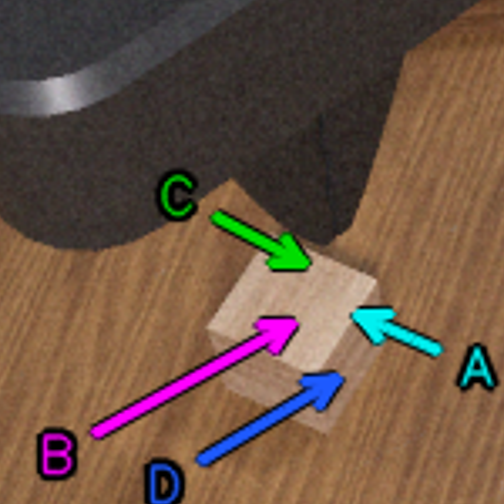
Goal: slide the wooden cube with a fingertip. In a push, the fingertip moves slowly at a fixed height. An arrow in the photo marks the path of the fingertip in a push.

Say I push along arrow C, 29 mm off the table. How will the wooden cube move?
It slides, and turns clockwise by about 25° (seen from above).
